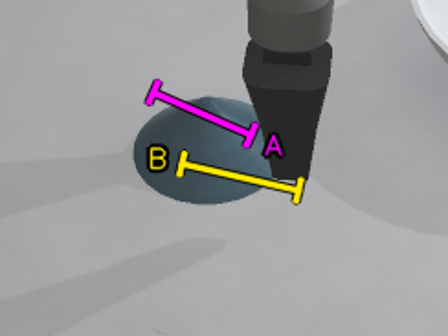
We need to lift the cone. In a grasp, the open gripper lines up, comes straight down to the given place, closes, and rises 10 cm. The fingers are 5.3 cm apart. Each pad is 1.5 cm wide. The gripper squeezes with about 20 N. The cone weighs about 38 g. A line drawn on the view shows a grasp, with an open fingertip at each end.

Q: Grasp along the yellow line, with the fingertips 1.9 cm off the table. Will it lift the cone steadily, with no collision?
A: No.
